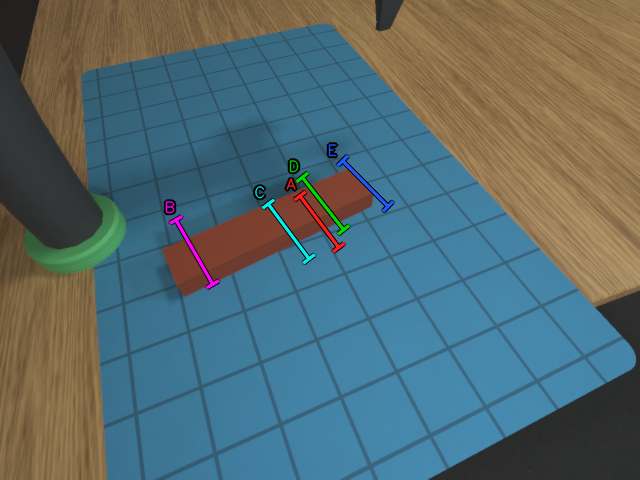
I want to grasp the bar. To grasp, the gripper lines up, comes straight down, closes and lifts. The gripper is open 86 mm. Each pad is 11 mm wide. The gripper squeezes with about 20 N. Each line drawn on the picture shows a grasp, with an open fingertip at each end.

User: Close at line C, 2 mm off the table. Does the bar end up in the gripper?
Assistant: Yes.
